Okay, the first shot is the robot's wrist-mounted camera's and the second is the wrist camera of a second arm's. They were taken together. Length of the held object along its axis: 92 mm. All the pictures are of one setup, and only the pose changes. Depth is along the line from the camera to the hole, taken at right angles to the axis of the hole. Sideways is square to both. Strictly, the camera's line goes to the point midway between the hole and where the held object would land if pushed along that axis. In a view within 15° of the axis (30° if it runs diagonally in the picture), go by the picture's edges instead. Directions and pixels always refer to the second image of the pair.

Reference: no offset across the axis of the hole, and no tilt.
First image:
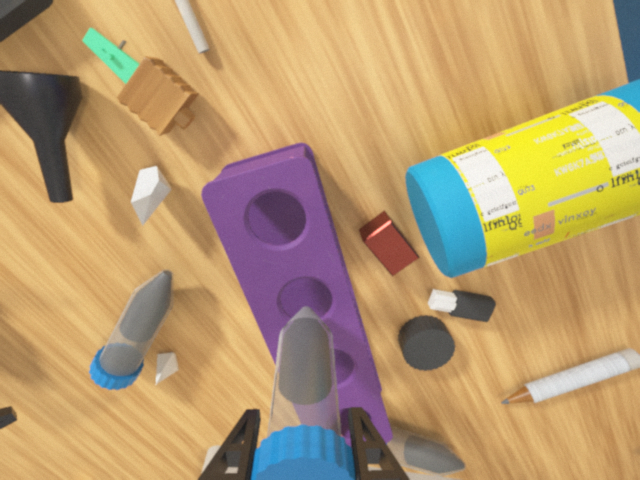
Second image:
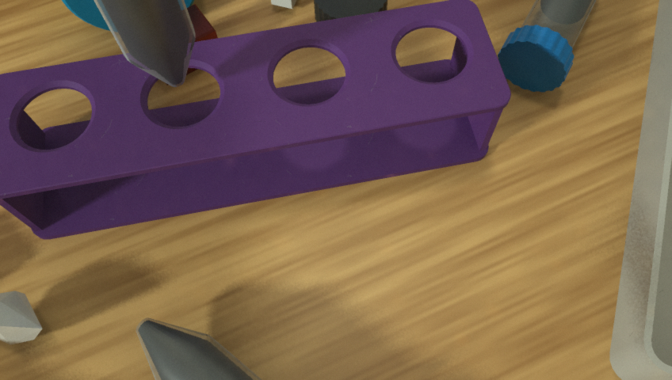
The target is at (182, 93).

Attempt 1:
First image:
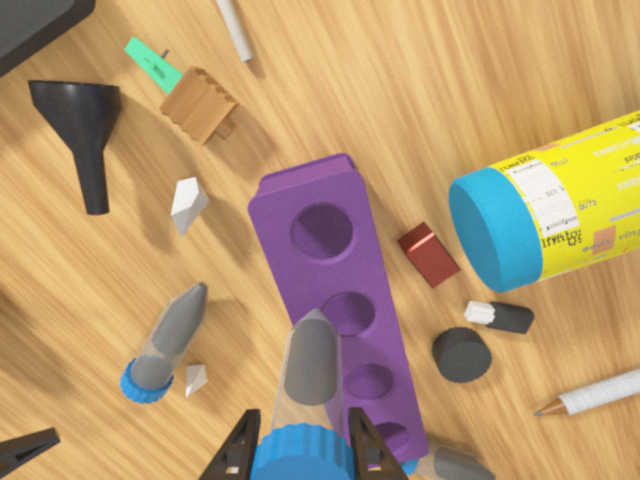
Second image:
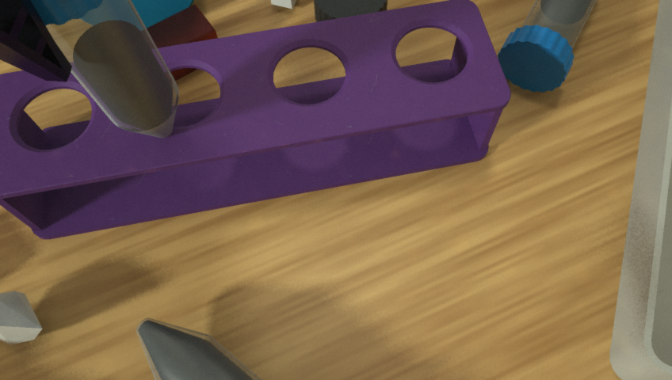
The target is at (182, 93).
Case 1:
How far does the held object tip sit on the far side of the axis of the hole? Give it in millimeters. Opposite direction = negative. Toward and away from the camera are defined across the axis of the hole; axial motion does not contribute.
-13.2
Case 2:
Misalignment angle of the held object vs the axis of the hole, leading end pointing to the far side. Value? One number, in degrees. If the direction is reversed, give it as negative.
2
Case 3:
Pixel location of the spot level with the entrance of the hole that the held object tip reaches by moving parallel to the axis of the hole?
(164, 131)
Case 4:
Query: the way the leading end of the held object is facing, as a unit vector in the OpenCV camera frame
[0.05, 0.38, 0.92]
